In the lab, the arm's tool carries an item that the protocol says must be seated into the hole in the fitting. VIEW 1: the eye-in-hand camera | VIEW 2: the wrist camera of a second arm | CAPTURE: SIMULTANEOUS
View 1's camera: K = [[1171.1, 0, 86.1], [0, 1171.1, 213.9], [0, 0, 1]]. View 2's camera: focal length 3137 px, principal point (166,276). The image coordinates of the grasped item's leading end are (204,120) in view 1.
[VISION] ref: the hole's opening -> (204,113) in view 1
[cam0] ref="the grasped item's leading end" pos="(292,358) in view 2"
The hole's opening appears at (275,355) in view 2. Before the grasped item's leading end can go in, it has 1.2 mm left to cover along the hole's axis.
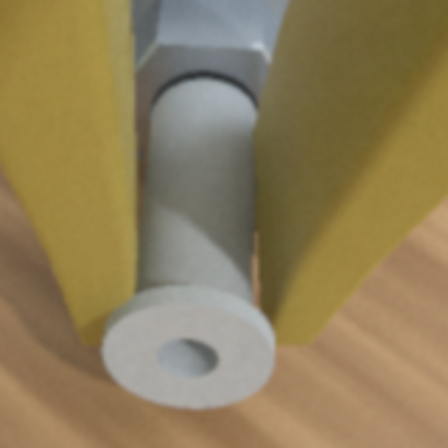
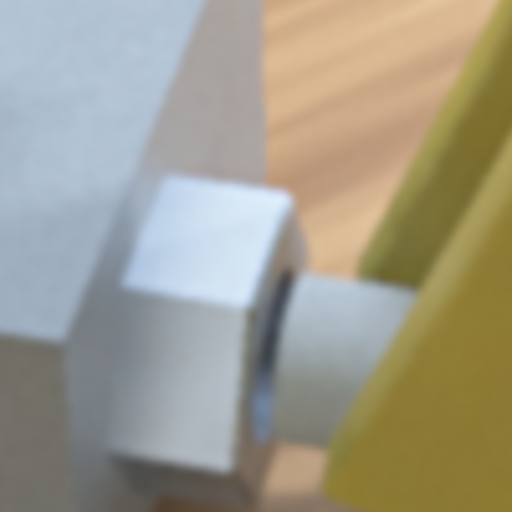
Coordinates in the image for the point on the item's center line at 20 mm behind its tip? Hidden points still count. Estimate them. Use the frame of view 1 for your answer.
(194,259)

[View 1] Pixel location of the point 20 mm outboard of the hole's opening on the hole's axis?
(195,250)

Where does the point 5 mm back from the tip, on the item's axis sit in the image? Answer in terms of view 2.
(367,370)

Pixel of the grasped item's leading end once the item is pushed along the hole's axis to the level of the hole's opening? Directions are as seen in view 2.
(275,355)

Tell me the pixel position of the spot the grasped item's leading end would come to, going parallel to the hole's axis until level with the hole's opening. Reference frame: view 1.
(204,113)

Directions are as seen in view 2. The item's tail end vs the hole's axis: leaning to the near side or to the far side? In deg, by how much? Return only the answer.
0°
